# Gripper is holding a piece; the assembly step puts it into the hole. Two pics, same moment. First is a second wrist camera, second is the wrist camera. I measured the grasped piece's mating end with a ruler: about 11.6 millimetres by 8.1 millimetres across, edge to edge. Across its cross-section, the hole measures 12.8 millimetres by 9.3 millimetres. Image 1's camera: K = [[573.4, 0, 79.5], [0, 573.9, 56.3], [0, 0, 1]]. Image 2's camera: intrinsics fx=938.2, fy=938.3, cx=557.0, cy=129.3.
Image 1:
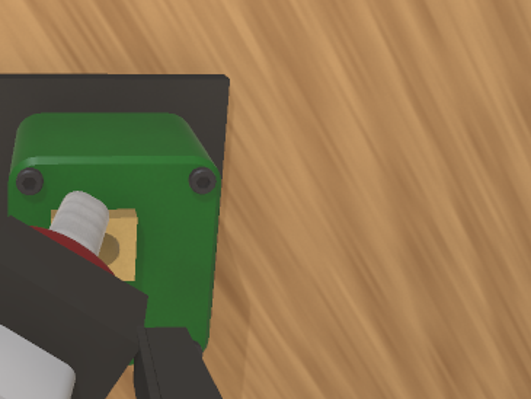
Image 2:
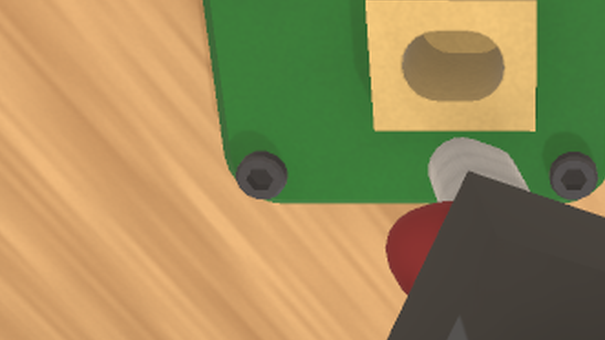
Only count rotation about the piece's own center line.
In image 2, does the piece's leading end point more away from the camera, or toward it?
away
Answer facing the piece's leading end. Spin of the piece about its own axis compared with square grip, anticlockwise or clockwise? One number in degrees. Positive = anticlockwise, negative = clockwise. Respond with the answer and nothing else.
26
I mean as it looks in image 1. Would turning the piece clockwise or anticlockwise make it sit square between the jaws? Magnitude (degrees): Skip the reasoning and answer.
anticlockwise, 26°
